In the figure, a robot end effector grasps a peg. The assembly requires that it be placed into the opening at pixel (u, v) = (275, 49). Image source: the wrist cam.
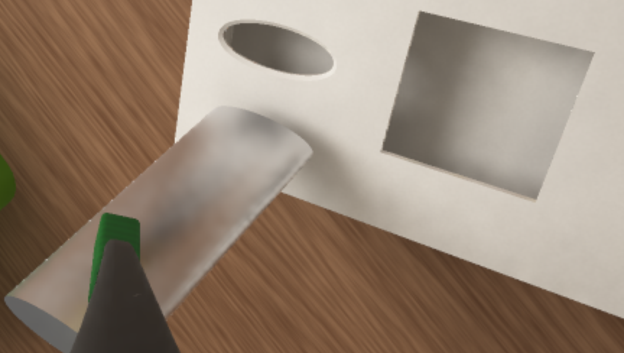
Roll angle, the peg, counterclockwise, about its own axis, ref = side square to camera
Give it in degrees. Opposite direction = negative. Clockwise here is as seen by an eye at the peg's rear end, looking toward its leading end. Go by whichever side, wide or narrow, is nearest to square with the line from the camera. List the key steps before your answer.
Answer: Across its leading end, its midline runs from (213, 112) to (311, 153)
Square to the camera, that would run from (221, 93) to (301, 171)
So it's rolled about 29° counterclockwise
=> +29

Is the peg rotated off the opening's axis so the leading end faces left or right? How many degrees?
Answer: Right, 5 degrees

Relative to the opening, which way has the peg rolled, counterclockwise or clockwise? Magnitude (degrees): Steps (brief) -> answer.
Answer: Across its leading end, its midline runs from (213, 112) to (311, 153)
Matched to the opening, that would run from (213, 114) to (311, 151)
So it's rolled about 3° clockwise
=> Clockwise, 3 degrees

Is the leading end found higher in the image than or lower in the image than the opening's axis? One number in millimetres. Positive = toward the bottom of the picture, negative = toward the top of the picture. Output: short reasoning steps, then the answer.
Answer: Leading end at (260, 132), opening at (275, 49)
Gap along the axis ≈ 5.7 mm
Pushed straight in, it lands at (270, 124)
Its miss has a component of 74.7 px toward the bottom of the picture
Scale that way ≈ 3.96 px/mm
Offset = 74.7 / 3.96 = 18.9 mm
=> +18.9

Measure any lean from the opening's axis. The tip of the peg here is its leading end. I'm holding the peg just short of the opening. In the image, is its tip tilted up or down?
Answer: Up

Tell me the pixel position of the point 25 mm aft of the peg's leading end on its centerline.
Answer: (203, 189)

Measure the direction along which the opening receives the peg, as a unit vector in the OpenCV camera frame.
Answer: [0.54, -0.36, 0.76]

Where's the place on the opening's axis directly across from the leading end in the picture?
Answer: (265, 56)
